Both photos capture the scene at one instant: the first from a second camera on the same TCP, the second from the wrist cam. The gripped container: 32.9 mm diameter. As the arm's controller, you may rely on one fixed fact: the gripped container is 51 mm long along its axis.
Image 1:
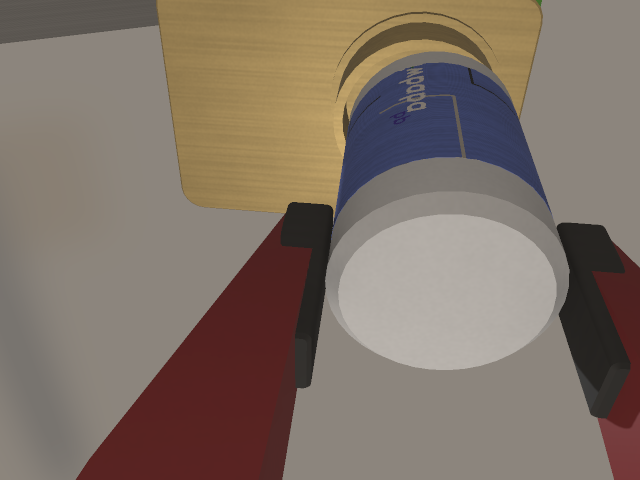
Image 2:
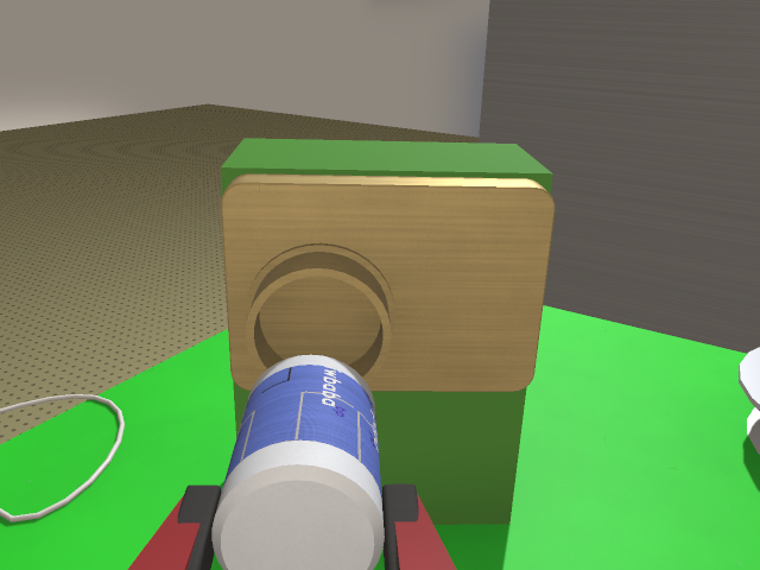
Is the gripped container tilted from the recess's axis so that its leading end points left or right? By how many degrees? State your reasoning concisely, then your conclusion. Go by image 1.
Leading end at (429, 127)
50 mm back along its center line: (443, 296)
If it were straight, that would be at (445, 285)
The difference has a component of 2.4 px left
At about 7.51 px/mm, that's 2.4 / 7.51 = 0.3 mm
Its rear end leans asin(0.3 / 50) = 0° that way
Final answer: 0 degrees
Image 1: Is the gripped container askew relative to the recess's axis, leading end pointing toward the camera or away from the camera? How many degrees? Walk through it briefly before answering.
If it were straight, the gripped container would be seen about 25° from end-on
It's seen about 27° from end-on
Its rear end leans 27 - 25 = 2° away from the camera, so its leading end points toward the camera
Final answer: 2 degrees toward
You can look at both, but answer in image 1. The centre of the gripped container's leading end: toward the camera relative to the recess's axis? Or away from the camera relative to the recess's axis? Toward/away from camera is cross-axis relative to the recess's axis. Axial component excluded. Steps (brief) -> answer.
Image 1: leading end at (429, 127), recess at (416, 124)
Image 2: leading end at (311, 409), recess at (318, 336)
Let g be the gap along the axis, d the offset away from image 1's camera, and s the offset to the right in image 1
s ≈ 2.8 mm
In image 1 it looks 0.8 mm out along the axis: 0.42 g + 0.91 d - 0.02 s = 0.8
In image 2 it looks 18.9 mm out along the axis: 0.44 g - 0.86 d + 0.24 s = 18.9
Solving: g = 22.7 mm, d = -9.6 mm
Final answer: Toward
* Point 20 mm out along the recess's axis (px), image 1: (418, 163)
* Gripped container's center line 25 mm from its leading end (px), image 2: (306, 465)
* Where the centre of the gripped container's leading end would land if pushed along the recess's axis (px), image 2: (315, 366)
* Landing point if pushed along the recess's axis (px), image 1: (425, 86)
